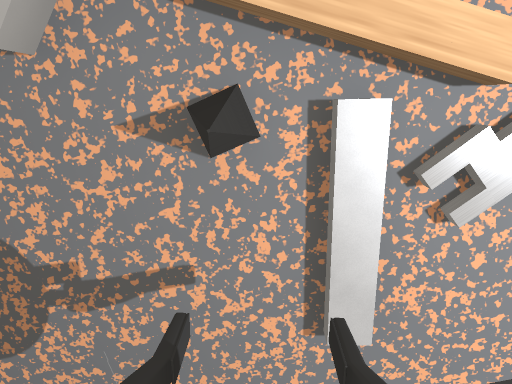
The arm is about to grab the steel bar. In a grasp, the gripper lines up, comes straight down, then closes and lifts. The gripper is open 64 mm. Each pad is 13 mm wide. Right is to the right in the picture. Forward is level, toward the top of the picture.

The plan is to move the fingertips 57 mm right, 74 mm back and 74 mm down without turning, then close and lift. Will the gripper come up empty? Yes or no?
Yes

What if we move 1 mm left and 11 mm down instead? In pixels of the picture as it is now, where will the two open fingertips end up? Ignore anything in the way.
[192, 310] and [323, 314]

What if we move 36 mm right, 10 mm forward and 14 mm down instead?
[267, 290] and [399, 294]

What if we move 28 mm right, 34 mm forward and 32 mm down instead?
[253, 231] and [377, 234]

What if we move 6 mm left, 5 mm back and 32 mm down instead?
[192, 295] and [307, 298]
